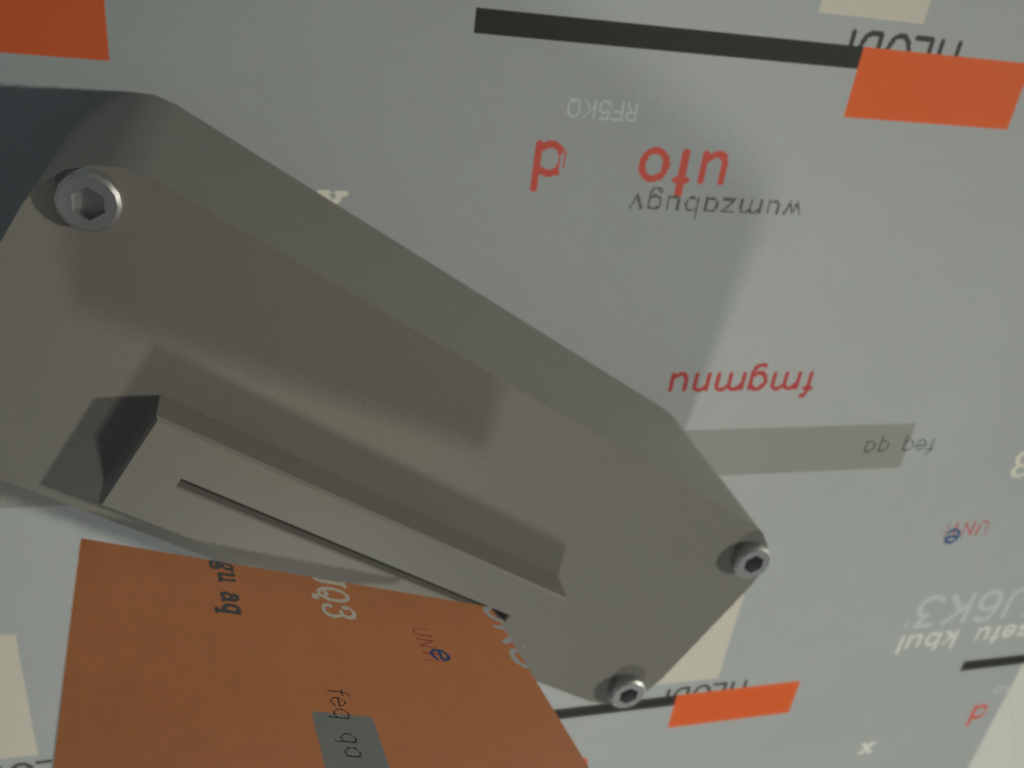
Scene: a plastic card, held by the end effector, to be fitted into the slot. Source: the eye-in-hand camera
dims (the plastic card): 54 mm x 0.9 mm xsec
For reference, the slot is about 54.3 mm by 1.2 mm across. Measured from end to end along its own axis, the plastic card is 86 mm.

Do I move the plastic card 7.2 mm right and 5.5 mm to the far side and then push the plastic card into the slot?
Not yet. Tilt the plastic card's tail end 7° left and 9° to the far side, pivoting on its tip. Turn it 12° clockwise, as seen from its tail end. Then make that move, and slide it straight in.
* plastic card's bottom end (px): (306, 578)
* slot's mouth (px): (358, 557)
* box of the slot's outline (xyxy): [184, 483, 503, 619]
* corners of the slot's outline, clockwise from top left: (188, 483), (503, 613), (498, 619), (184, 490)
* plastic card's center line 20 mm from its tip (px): (335, 674)
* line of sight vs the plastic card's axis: 33°
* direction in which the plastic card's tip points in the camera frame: [-0.36, -0.33, 0.87]
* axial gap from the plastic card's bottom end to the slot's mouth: 9.0 mm
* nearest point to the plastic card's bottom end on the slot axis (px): (365, 601)
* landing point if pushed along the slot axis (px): (302, 534)
